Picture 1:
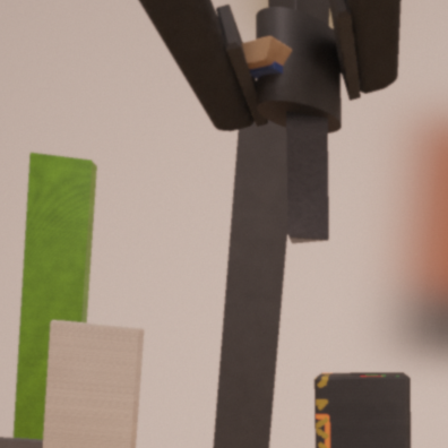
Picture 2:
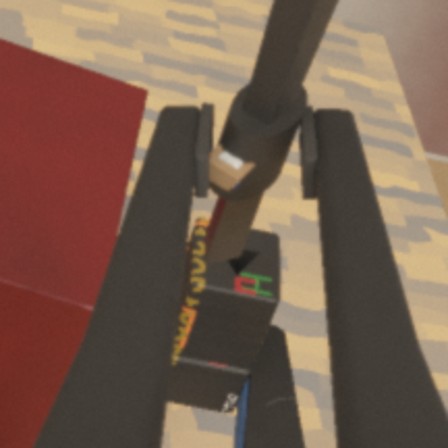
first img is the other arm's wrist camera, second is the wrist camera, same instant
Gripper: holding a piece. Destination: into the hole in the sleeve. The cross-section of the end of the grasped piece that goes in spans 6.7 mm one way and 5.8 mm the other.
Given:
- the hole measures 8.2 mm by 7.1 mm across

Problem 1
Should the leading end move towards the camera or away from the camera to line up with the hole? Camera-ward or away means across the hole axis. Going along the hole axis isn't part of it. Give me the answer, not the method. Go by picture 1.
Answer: Away

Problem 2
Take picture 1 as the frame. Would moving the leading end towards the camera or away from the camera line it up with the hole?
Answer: Away

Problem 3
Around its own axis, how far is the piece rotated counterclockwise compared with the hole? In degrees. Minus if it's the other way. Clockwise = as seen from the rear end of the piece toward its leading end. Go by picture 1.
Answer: -28

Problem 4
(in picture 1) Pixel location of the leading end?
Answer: (303, 240)

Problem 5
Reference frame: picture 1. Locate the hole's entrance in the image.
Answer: (362, 374)

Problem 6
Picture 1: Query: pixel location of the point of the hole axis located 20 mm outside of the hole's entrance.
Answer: (361, 260)

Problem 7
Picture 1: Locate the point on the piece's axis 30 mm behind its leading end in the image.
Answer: (299, 28)

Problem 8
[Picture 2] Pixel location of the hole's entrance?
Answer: (237, 257)

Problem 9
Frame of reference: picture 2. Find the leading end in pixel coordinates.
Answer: (216, 252)

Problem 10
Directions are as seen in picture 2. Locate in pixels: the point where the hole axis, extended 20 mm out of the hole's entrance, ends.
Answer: (268, 174)

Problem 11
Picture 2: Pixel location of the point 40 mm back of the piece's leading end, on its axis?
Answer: (291, 44)

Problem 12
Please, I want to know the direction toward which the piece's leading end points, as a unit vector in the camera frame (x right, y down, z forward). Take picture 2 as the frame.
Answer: [-0.28, 0.79, 0.55]

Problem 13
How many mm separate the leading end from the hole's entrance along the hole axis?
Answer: 20.5 mm

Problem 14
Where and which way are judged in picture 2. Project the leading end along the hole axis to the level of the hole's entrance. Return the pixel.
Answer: (184, 340)

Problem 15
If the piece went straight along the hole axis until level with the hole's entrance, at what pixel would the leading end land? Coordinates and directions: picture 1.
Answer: (305, 381)
